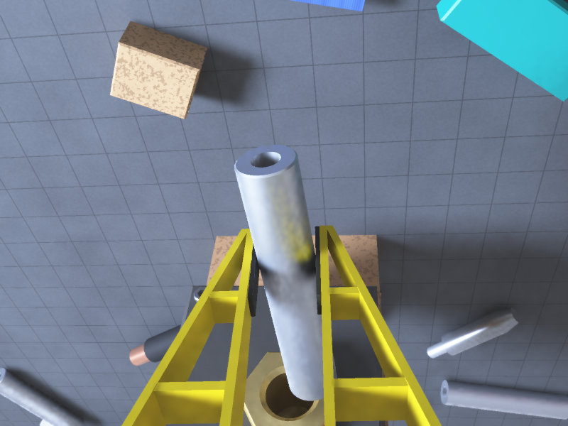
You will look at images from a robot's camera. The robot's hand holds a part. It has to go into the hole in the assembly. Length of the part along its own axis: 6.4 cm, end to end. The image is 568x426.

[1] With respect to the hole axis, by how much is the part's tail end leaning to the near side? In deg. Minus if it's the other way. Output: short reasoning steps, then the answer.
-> Tip at [313, 380]
50 mm back along its center line: [278, 220]
If it were straight, that would be at [300, 247]
The difference has a component of 32.9 px to the far side
At about 3.66 px/mm, that's 32.9 / 3.66 = 9.0 mm
Its tail end leans asin(9.0 / 50) = 10° that way, so its tip points to the near side
So: -10
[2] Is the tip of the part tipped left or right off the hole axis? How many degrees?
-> Right, 4°
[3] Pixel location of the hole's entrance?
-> [289, 391]
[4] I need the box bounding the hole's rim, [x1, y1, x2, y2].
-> [264, 369, 314, 415]
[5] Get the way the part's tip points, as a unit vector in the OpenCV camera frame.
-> [0.17, 0.81, 0.56]
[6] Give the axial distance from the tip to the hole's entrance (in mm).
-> 5.2 mm
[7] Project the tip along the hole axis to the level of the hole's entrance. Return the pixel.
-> [313, 390]
